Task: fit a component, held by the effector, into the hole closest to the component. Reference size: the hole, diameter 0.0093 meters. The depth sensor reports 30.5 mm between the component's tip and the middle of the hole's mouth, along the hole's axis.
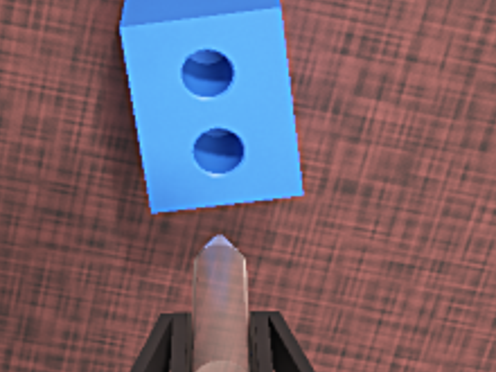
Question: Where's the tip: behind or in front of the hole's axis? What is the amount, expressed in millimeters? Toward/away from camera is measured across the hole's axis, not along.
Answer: In front, 1 mm
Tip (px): [219, 240]
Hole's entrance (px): [218, 152]
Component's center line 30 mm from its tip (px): [221, 363]
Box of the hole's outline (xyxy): [193, 130, 243, 175]
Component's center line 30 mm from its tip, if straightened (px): [222, 363]
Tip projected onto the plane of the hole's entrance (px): [217, 150]
